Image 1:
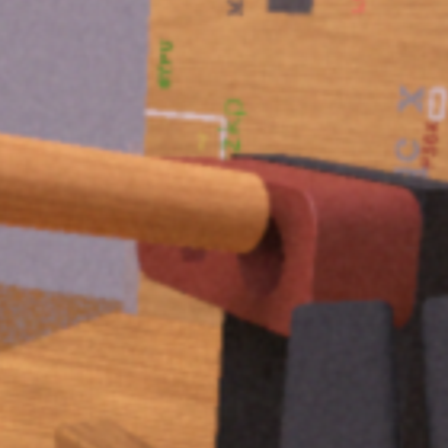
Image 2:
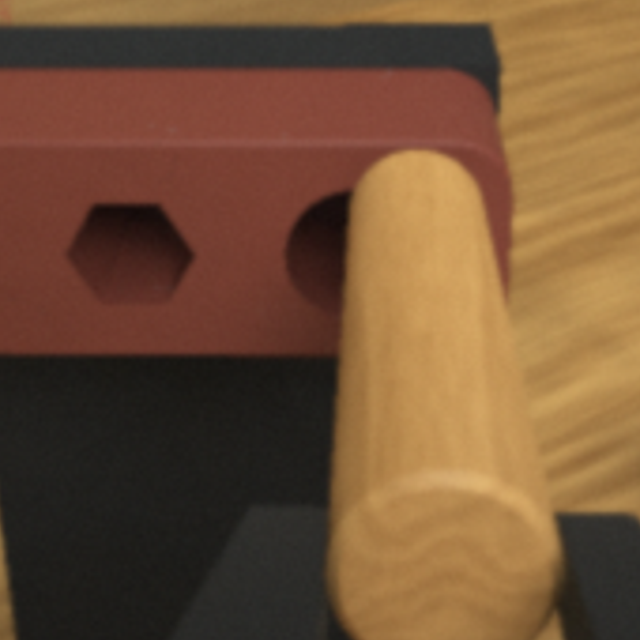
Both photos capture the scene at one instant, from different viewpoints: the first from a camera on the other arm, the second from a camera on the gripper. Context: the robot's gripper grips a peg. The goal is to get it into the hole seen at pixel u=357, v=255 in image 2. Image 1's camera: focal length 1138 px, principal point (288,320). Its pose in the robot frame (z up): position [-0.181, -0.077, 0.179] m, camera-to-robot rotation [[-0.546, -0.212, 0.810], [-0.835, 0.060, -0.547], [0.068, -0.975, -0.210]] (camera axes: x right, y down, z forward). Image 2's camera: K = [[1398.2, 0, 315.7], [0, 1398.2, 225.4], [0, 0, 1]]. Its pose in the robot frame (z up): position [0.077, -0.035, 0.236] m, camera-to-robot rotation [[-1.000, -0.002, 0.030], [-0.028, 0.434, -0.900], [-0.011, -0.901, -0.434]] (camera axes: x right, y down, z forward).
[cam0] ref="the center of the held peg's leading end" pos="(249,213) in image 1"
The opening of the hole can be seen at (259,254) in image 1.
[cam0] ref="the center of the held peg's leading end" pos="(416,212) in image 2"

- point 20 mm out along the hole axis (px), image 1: (195,256)
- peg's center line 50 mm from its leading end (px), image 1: (68,189)
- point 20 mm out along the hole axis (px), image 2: (357,315)
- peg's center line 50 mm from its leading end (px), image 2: (426,341)
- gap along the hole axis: 10 mm
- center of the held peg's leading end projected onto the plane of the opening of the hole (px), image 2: (414,186)
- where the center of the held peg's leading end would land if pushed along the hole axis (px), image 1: (281,213)
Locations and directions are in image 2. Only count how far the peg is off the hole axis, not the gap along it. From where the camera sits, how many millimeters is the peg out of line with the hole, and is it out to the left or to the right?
10 mm, to the right
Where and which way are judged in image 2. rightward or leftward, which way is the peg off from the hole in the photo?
rightward
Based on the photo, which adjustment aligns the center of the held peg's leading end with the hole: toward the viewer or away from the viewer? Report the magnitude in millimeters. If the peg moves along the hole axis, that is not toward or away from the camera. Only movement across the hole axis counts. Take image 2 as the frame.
away, 12 mm
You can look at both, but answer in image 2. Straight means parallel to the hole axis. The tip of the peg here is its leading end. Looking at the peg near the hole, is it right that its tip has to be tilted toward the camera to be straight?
Yes
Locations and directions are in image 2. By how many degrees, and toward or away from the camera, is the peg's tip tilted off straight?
7 degrees, away from the camera.
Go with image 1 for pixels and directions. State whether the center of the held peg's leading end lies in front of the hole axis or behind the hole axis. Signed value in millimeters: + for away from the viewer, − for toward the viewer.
-11
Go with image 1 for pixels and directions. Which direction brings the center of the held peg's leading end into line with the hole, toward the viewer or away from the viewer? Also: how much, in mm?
away, 11 mm
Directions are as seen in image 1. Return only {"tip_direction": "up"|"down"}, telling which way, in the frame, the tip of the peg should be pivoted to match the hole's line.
{"tip_direction": "up"}
